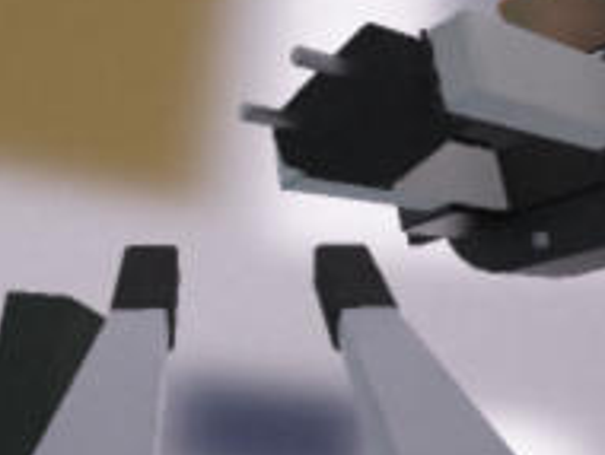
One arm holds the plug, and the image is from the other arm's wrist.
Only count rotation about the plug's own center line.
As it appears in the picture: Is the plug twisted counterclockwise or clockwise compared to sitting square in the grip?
counterclockwise
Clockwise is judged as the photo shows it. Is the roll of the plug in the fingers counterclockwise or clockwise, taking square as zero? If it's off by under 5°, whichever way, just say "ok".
counterclockwise
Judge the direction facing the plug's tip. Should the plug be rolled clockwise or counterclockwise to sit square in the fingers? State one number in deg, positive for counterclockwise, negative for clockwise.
-15
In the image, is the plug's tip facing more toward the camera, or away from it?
toward
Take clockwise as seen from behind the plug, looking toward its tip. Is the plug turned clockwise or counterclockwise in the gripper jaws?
clockwise
